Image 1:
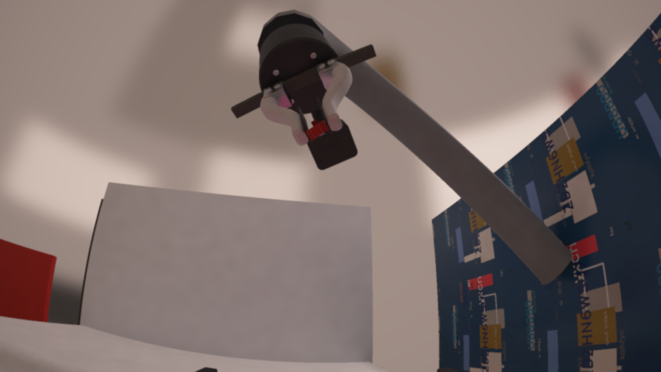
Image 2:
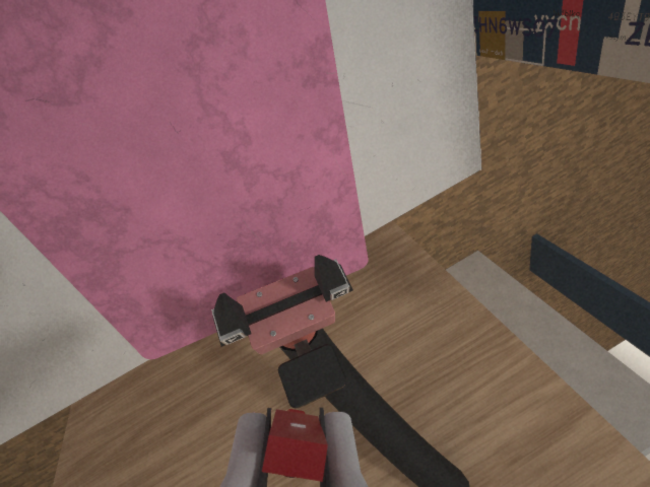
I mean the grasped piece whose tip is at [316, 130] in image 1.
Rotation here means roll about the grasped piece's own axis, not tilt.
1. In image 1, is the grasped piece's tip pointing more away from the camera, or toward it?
Toward
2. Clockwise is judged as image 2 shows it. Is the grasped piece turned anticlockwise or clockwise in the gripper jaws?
Clockwise
